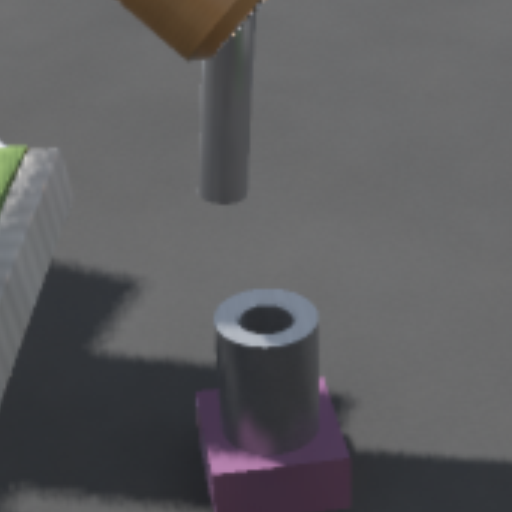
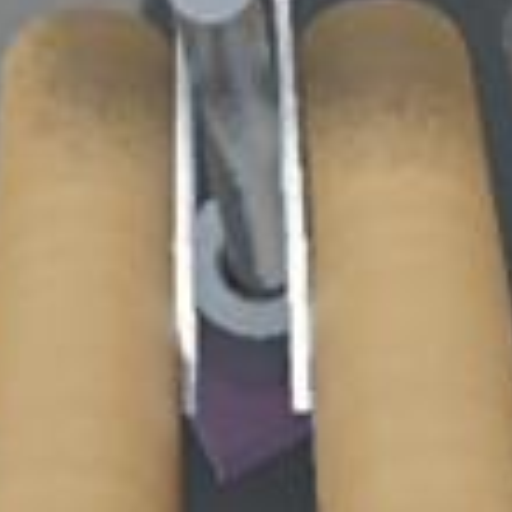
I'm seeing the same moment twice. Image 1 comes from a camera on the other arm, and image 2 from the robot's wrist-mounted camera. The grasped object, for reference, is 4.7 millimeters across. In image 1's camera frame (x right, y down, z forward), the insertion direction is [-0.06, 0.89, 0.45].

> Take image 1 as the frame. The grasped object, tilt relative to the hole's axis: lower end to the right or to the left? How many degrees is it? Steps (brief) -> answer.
Lower end at [222, 193]
10 mm back along its center line: [226, 94]
If it were straight, that would be at [219, 96]
The difference has a component of 6.9 px to the right
At about 10.89 px/mm, that's 6.9 / 10.89 = 0.6 mm
Its back end leans asin(0.6 / 10) = 3° that way, so its lower end points to the left
Answer: 3° left
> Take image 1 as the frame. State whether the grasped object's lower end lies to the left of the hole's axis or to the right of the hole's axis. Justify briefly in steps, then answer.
Lower end at [222, 193], hole at [266, 316]
Gap along the axis ≈ 13.5 mm
Pushed straight in, it lands at [228, 312]
Its miss has a component of 37.9 px to the left
Scale that way ≈ 10.06 px/mm
Offset = 37.9 / 10.06 = 3.8 mm
Answer: Left
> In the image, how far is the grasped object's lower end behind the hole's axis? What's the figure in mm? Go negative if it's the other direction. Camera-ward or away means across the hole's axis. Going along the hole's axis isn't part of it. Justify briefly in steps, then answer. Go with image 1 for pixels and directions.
Image 1: lower end at [222, 193], hole at [266, 316]
Image 2: lower end at [264, 252], hole at [259, 258]
Let g be the gap along the axis, d the offset away from image 1's camera, and s the offset to the right in image 1
s ≈ -3.8 mm
In image 1 it looks 11.8 mm out along the axis: 0.83 g + 0.56 d + 0.01 s = 11.8
In image 2 it looks 0.4 mm across the axis (right is positive): -0.93 d - 0.36 s = 0.4
Solving: g = 13.6 mm, d = 1.0 mm
Answer: +1.0
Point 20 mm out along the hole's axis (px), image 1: [261, 135]
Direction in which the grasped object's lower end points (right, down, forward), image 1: [-0.11, 0.91, 0.40]
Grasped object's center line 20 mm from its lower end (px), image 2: [240, 128]
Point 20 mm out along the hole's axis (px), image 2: [257, 156]
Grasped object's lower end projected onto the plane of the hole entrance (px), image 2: [265, 316]
